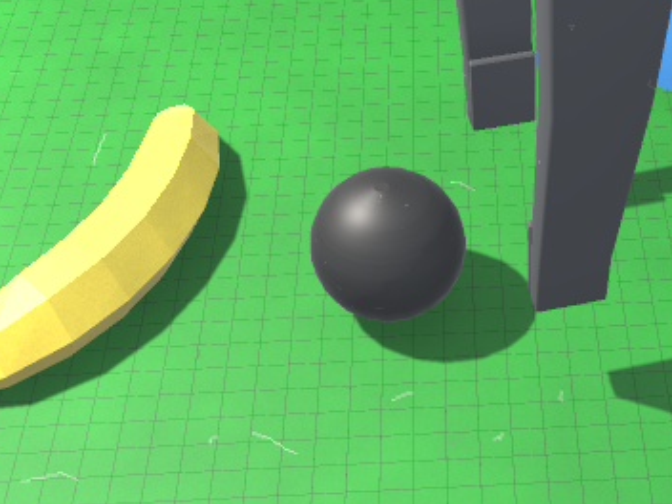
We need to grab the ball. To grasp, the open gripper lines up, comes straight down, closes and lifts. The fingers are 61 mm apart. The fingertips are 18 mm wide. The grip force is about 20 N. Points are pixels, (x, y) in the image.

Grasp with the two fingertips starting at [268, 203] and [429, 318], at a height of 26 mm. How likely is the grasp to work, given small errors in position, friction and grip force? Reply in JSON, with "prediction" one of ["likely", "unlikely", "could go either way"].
{"prediction": "could go either way"}
